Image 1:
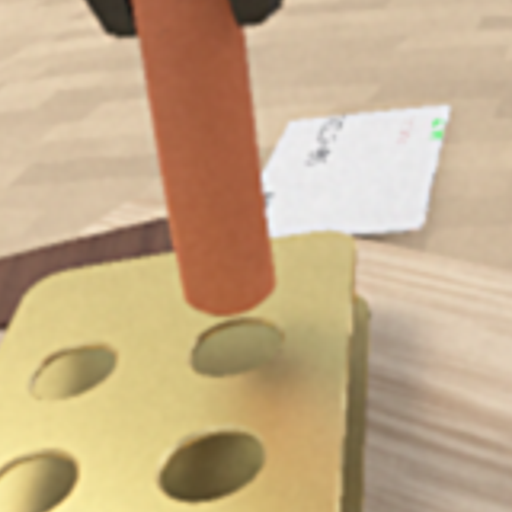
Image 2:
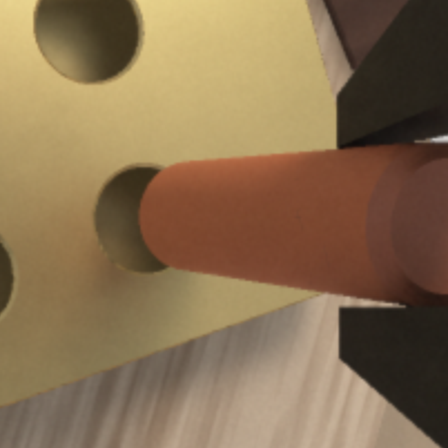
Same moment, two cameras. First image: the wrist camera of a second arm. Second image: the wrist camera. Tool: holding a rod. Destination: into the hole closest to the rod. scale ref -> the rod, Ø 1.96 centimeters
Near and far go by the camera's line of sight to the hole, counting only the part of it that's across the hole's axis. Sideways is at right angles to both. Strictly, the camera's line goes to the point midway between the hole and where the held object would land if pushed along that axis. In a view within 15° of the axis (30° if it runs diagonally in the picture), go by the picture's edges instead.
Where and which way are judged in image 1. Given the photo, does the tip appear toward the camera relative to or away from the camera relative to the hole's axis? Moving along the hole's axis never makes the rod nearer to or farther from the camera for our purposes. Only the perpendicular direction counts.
away
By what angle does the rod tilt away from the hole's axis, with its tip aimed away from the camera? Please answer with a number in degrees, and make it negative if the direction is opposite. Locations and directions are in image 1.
2
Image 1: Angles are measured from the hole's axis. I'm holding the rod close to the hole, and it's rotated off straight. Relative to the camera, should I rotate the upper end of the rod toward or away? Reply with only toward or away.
away
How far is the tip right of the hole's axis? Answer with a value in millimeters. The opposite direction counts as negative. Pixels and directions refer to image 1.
2.2
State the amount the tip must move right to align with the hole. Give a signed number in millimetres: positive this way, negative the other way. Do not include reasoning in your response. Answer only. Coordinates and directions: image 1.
-2.2
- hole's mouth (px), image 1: (234, 345)
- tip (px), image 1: (231, 295)
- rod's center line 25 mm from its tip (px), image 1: (213, 186)
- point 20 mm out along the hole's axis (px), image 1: (210, 263)
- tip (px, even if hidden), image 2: (186, 216)
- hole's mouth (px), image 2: (146, 219)
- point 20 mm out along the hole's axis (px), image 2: (186, 210)
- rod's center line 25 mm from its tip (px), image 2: (246, 218)
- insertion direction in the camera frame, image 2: [-0.33, 0.01, 0.95]
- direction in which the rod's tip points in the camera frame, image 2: [-0.34, -0.09, 0.94]
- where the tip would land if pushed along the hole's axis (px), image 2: (166, 220)
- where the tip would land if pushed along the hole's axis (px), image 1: (242, 334)
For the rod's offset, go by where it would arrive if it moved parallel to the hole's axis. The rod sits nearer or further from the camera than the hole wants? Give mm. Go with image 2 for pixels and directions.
Further, 3.9 mm.
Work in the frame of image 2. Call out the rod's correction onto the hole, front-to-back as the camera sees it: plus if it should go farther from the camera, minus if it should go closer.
-3.9 mm
